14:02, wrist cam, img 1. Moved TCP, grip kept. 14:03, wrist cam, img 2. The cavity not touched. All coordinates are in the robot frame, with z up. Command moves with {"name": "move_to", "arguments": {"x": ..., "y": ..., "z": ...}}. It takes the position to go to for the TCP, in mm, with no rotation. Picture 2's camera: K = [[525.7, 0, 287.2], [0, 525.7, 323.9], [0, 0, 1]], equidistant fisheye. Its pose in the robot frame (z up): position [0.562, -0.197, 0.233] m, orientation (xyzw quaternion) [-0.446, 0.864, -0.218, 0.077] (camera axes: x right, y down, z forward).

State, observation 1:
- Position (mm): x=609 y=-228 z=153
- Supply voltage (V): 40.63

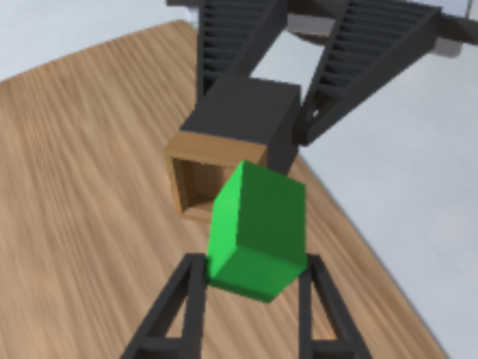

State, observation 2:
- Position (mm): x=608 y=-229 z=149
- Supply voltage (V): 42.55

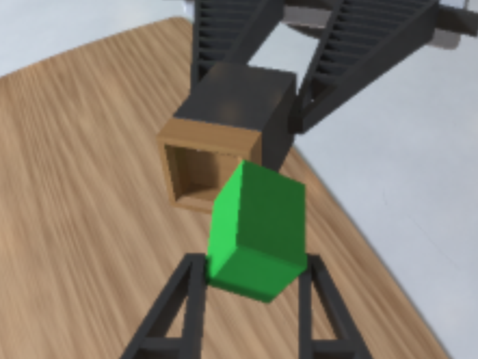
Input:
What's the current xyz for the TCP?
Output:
x=608 y=-229 z=149

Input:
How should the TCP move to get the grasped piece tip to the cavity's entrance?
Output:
{"name": "move_to", "arguments": {"x": 620, "y": -223, "z": 144}}

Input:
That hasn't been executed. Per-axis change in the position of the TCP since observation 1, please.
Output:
x=-1 y=-1 z=-4
